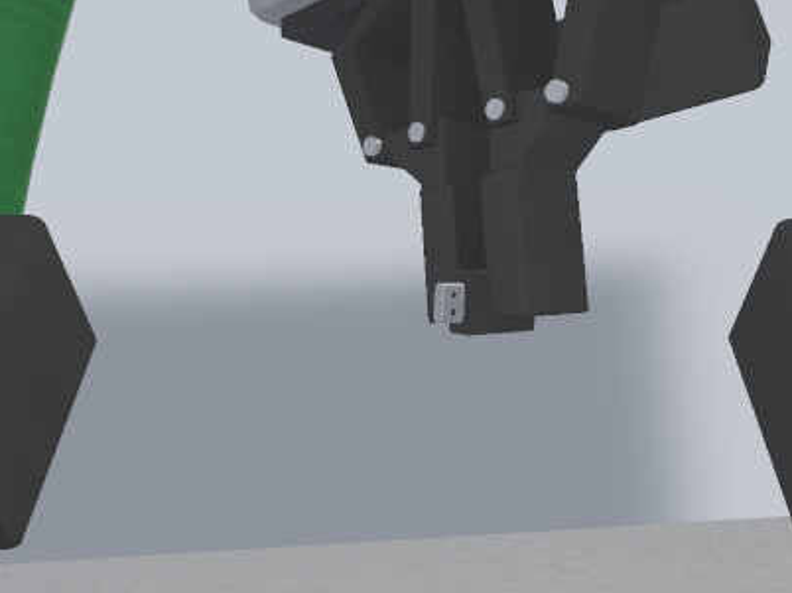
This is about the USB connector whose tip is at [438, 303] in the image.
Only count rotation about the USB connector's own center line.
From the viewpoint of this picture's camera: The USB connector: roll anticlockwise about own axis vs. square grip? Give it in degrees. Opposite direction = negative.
-10
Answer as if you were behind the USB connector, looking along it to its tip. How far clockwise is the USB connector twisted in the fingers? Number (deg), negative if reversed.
-10
